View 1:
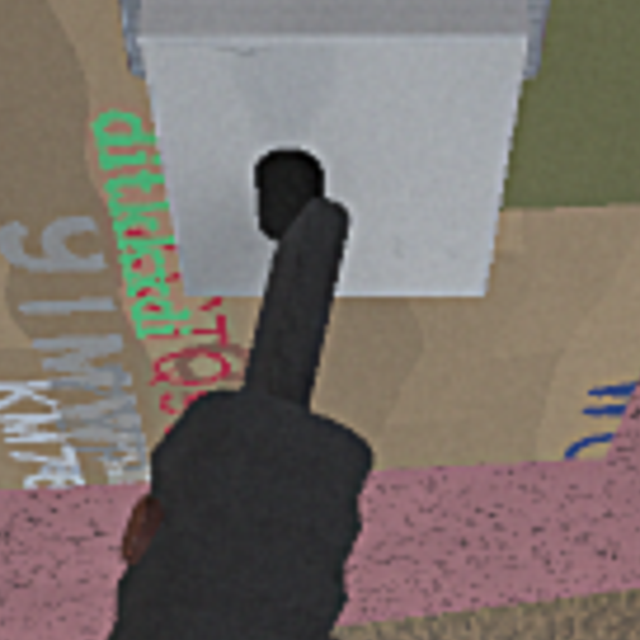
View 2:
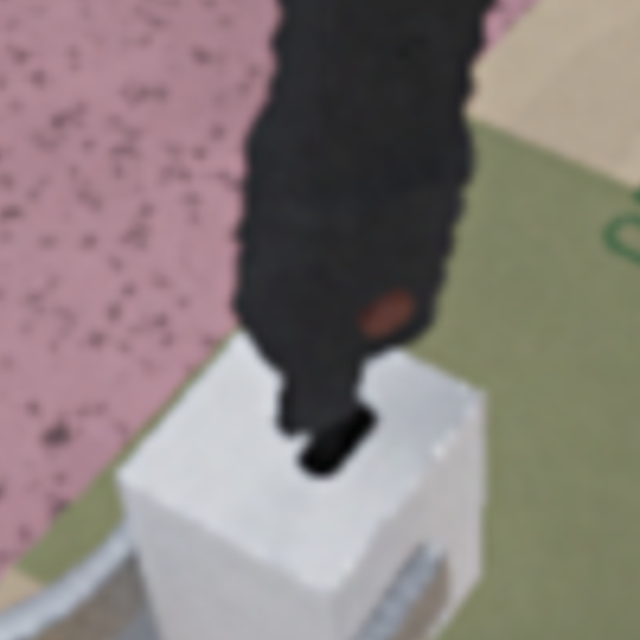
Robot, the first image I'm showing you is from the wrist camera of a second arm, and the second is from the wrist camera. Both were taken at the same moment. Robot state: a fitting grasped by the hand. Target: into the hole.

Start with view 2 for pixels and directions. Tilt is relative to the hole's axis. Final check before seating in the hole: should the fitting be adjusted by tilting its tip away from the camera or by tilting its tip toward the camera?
It should be adjusted by tilting its tip 7.1° toward the camera.
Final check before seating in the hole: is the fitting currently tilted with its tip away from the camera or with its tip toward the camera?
It is tilted with its tip 7.1° away from the camera.
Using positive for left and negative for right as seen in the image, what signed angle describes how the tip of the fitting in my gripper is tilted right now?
8.1°
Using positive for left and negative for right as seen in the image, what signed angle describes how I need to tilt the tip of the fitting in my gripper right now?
-8.1°
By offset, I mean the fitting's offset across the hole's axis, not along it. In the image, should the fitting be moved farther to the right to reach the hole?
Yes
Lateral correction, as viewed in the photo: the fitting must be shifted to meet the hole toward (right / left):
Right
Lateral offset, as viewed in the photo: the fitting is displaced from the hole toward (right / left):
Left
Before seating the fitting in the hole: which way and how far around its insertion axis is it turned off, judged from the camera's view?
clockwise 25.7°
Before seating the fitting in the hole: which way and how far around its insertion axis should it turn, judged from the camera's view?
counterclockwise 25.7°
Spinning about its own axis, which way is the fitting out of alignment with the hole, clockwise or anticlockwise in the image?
It's out clockwise.
